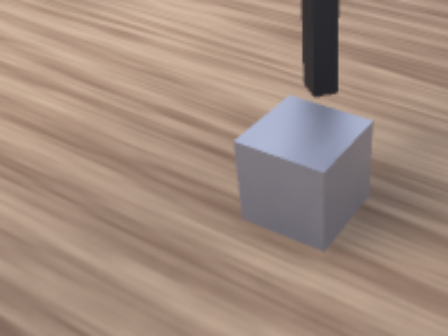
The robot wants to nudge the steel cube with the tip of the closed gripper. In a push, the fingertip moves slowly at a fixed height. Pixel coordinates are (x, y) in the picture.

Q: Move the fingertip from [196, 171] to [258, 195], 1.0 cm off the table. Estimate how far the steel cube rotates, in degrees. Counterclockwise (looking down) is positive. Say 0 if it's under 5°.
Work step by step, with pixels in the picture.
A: In the picture, it goes mostly right.
The center of mass is at [306, 170]. Projected to the push's height, it's at [306, 183].
The push's line passes below the center of mass.
Pushing right, below the center of mass, turns it counterclockwise.
Answer: 21
